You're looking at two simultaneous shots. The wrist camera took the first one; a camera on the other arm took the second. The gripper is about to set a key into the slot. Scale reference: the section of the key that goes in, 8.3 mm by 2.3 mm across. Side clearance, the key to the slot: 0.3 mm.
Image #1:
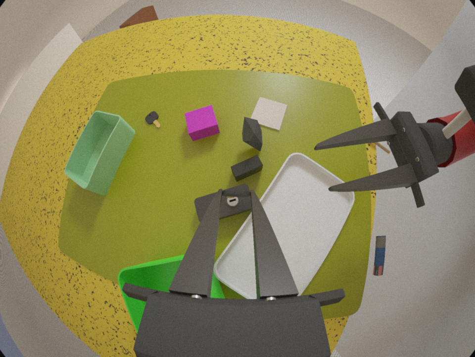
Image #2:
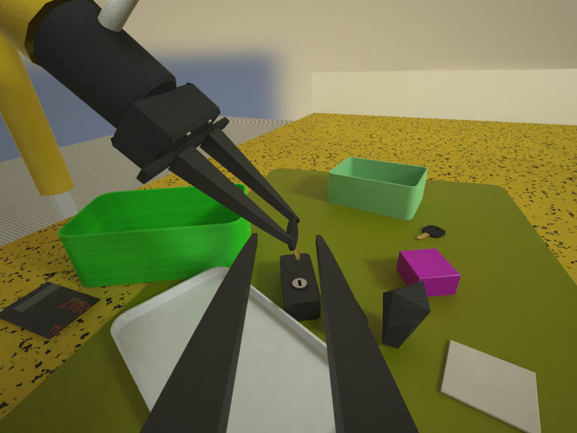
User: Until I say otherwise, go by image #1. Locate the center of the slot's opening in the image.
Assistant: [232, 200]
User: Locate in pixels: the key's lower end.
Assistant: [230, 197]
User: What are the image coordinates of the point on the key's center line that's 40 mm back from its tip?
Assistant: [237, 193]
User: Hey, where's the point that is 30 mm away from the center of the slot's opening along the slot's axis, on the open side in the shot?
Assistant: [230, 196]
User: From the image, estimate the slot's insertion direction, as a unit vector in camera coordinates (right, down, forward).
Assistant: [0.05, 0.28, 0.96]
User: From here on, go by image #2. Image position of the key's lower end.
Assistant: [298, 259]
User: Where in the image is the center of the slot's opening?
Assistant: [299, 282]
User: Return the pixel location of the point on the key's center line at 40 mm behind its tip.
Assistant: [291, 229]
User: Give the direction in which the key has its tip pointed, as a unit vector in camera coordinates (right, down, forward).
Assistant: [0.17, 0.73, 0.66]
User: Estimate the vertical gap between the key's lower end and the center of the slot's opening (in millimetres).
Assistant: 28.5 mm
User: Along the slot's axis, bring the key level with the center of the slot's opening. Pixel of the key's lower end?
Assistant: [299, 282]
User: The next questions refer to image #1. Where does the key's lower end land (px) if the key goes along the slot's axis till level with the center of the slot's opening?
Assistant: [232, 200]
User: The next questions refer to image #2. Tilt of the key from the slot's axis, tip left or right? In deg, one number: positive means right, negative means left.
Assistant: 8
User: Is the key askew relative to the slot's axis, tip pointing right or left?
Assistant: right
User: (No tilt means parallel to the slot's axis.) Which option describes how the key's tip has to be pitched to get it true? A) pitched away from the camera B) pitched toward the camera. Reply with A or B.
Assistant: B
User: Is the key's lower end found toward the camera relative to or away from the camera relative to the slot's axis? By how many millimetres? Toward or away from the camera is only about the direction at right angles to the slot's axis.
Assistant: away, 0.7 mm
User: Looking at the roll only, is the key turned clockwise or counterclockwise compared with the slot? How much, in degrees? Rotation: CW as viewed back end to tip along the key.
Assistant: Can't tell exactly from this view: probably between 46 degrees clockwise and 9 degrees clockwise. A closer look or another angle would help.
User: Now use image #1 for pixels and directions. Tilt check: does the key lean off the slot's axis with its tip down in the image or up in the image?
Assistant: up
